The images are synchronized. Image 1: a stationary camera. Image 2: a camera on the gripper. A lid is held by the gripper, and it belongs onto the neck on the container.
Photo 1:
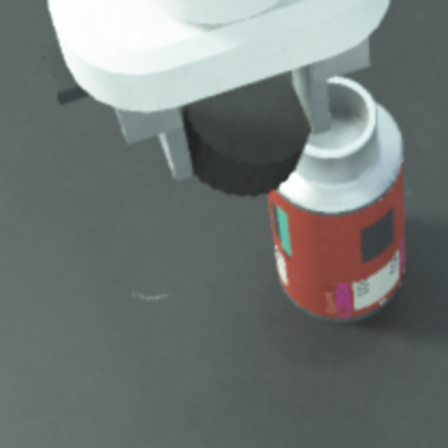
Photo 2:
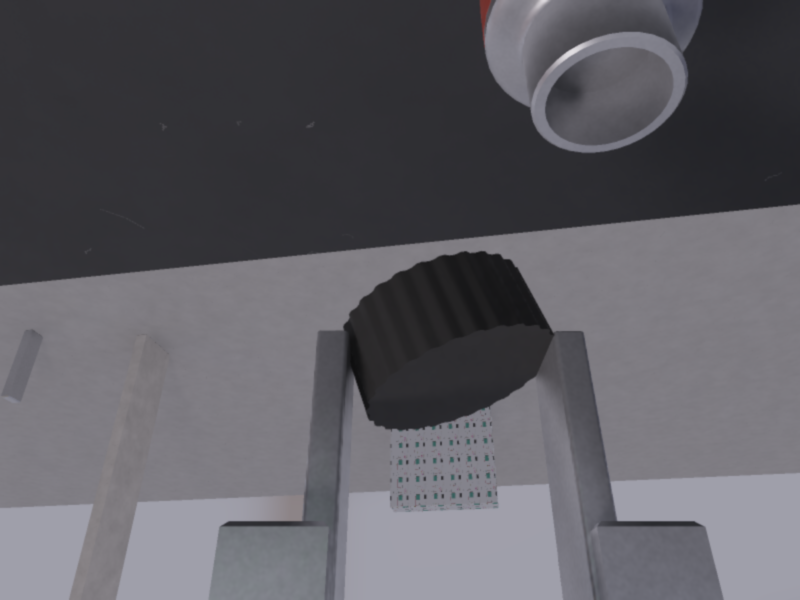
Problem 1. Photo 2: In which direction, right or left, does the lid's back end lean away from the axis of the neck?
Right
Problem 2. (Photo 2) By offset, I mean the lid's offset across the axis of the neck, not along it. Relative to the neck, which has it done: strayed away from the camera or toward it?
away
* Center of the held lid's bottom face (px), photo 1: (237, 145)
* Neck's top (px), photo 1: (330, 115)
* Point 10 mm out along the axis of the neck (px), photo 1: (329, 99)
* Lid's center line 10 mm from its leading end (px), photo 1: (245, 124)
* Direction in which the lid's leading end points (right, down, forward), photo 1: [-0.27, 0.51, 0.82]
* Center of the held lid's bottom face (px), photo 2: (433, 312)
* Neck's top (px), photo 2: (607, 100)
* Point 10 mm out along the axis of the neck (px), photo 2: (617, 136)
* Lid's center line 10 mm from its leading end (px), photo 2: (451, 355)
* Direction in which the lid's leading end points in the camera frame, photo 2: [-0.32, -0.79, 0.52]
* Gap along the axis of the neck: 37 mm
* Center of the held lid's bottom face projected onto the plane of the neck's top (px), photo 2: (428, 172)
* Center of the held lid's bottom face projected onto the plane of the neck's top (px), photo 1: (246, 205)
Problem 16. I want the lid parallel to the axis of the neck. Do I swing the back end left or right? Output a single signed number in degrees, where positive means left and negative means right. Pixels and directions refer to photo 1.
18
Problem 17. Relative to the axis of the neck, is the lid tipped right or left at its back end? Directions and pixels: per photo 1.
Right
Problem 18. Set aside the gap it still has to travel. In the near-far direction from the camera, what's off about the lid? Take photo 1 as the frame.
It's too near the camera.
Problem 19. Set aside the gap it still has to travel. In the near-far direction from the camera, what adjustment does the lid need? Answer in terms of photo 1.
Move it farther from the camera.
